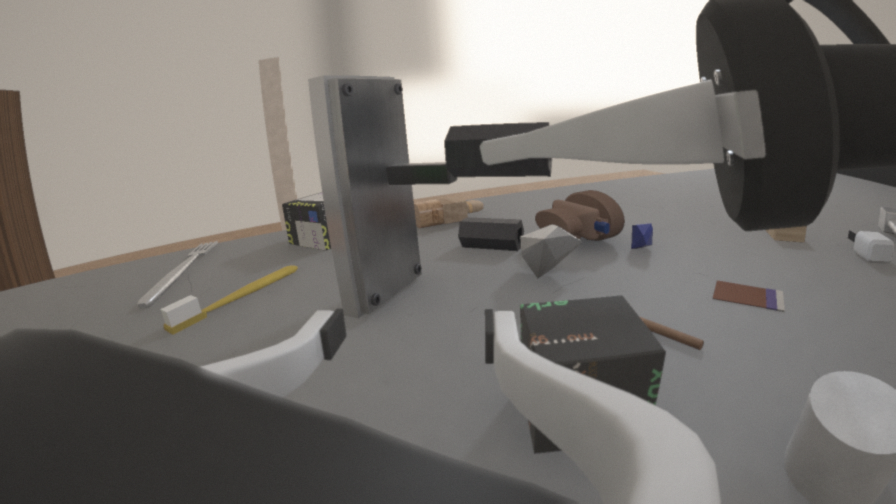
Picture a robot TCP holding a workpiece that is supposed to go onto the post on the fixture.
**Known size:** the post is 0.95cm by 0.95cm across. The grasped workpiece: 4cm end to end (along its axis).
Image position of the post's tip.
(453, 172)
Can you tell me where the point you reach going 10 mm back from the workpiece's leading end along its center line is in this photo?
(475, 151)
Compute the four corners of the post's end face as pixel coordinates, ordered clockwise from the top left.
(449, 165), (456, 163), (457, 179), (450, 182)
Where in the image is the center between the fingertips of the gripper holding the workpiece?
(496, 149)
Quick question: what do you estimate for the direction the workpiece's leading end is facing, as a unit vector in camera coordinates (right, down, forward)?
[-0.95, -0.03, 0.31]
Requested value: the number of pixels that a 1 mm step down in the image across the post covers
2.1
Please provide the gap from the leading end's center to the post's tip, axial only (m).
0.0088 m
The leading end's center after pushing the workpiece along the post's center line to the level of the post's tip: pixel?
(432, 152)
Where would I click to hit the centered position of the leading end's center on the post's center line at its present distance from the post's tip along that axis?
(471, 172)
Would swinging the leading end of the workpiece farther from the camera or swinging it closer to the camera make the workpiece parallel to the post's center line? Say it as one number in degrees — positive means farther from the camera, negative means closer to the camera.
8
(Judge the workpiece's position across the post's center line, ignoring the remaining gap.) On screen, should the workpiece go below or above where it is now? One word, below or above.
below
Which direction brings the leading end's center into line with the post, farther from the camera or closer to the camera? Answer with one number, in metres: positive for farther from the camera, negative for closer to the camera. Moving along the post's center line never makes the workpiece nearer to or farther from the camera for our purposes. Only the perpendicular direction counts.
0.0198
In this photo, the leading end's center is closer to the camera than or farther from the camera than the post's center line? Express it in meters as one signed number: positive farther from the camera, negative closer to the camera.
-0.0198
